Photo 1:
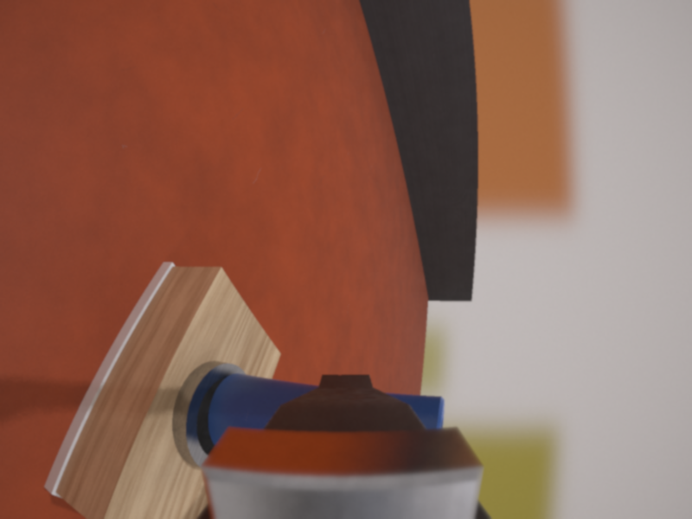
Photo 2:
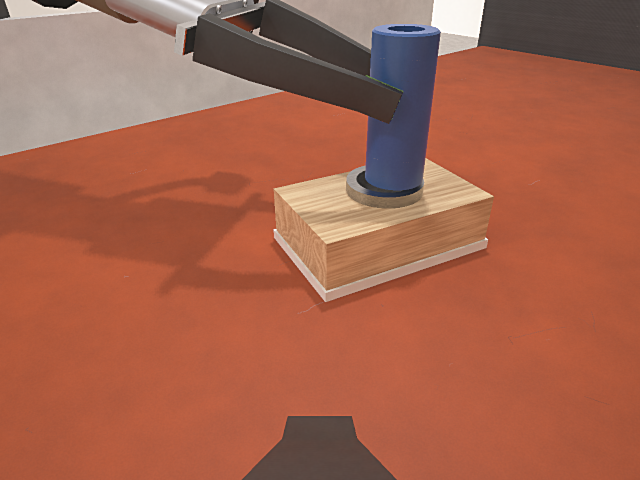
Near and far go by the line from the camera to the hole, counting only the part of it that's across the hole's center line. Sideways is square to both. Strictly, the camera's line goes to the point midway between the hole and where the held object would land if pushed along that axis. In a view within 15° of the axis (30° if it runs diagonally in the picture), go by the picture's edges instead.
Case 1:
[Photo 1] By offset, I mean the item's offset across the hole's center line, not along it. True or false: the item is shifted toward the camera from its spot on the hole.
False

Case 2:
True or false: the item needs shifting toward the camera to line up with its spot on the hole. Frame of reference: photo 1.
True

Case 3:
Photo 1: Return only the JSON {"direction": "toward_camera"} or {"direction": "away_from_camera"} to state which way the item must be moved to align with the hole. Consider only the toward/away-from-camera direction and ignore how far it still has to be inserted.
{"direction": "toward_camera"}

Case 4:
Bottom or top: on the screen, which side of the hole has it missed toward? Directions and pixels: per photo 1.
top

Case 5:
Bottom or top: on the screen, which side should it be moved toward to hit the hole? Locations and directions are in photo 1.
bottom
